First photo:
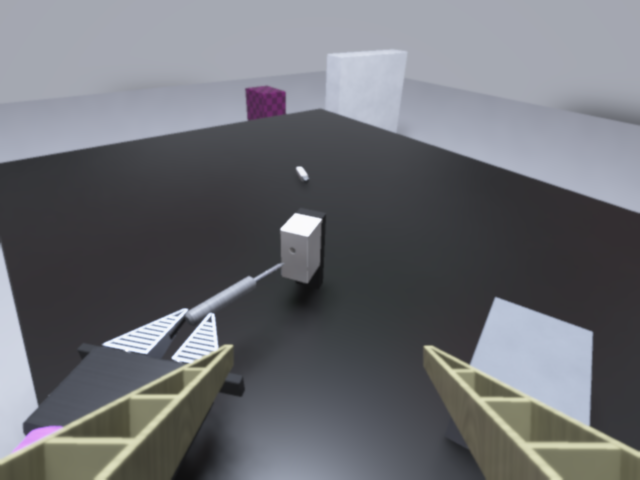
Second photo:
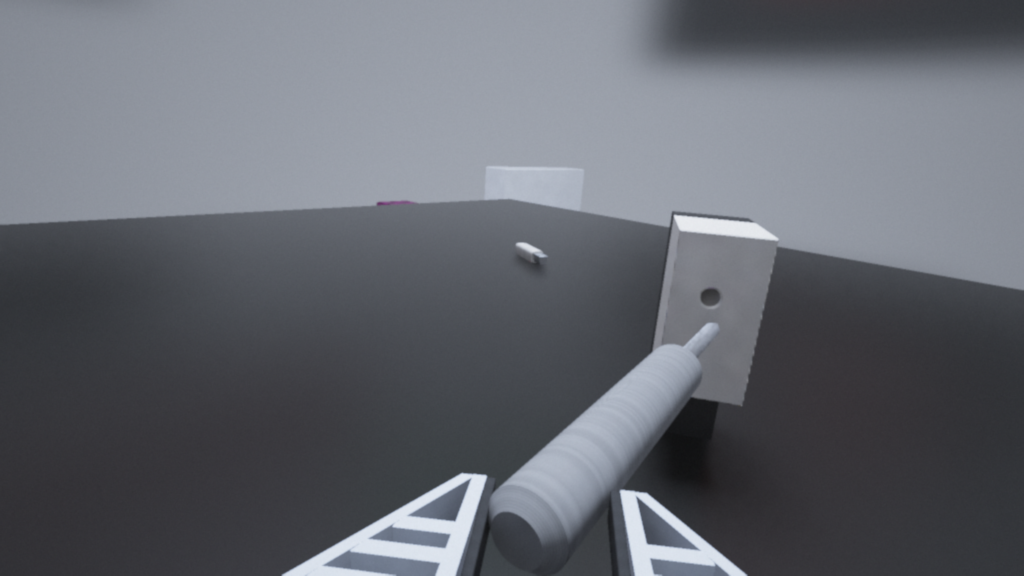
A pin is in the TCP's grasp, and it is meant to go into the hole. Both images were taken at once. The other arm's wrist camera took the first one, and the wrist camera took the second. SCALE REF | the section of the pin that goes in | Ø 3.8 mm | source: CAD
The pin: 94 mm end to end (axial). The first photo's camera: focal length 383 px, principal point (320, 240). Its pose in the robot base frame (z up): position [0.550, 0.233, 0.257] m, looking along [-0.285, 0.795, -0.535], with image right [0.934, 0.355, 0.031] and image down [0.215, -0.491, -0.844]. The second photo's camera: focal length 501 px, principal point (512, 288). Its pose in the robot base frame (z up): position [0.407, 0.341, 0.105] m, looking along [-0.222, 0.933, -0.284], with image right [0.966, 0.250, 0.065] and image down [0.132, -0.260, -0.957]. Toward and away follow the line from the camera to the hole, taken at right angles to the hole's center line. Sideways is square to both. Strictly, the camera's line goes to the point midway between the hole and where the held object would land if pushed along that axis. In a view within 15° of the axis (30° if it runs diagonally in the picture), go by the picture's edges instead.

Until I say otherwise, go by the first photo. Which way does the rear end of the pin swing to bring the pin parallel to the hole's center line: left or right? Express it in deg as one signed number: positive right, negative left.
17.0
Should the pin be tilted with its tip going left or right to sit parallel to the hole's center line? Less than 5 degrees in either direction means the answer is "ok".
Left
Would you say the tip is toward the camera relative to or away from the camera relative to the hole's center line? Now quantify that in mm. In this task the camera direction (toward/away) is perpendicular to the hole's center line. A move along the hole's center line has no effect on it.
Away, 2 mm
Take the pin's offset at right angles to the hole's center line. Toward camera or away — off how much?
2 mm away from the camera.
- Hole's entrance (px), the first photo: (292, 250)
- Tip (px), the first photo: (284, 263)
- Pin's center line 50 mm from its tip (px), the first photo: (238, 290)
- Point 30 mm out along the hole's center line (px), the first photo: (277, 269)
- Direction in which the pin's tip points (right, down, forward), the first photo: [0.65, -0.39, 0.65]
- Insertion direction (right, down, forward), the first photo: [0.36, -0.49, 0.80]
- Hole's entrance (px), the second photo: (710, 298)
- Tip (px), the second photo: (716, 324)
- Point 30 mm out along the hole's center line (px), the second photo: (725, 333)
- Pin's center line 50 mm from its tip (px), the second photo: (652, 394)
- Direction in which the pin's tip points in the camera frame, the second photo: [0.56, -0.20, 0.80]
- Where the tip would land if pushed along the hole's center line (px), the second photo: (709, 304)
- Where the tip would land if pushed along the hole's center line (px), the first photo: (292, 252)
